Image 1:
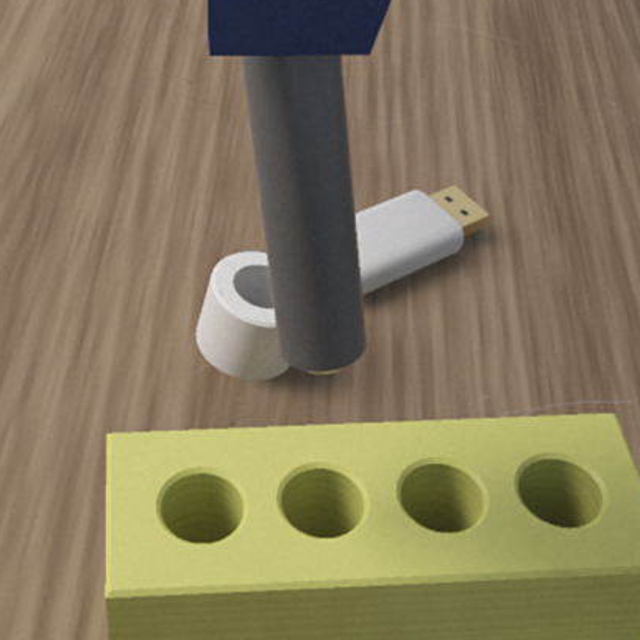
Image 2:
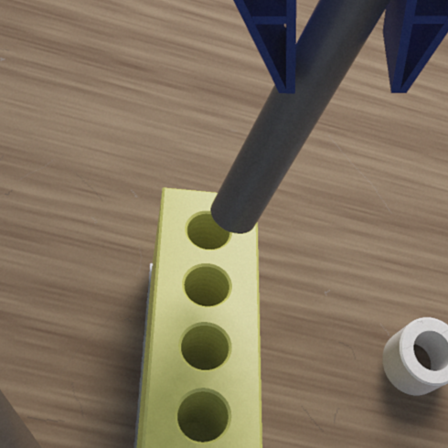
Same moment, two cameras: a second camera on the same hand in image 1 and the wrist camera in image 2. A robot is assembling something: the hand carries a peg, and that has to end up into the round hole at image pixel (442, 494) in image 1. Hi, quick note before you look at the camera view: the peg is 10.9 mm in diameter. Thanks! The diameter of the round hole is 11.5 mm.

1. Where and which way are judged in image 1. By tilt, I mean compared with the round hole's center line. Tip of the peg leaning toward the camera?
Yes

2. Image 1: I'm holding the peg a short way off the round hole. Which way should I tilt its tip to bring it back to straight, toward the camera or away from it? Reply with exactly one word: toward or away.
away

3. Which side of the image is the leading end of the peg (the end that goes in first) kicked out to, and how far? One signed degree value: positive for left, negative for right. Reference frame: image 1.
-10°

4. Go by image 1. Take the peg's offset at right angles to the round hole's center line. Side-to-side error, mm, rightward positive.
-17.9 mm

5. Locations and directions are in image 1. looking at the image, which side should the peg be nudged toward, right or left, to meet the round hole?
right
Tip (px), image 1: (323, 353)
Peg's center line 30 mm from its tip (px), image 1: (300, 137)
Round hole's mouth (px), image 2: (205, 346)
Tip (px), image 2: (231, 218)
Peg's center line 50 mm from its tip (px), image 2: (329, 44)
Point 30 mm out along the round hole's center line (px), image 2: (223, 283)
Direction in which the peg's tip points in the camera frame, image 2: [-0.41, 0.67, 0.62]
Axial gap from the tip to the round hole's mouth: 27.8 mm
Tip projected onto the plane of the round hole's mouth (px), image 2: (214, 280)
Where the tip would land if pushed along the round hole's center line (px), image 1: (310, 489)
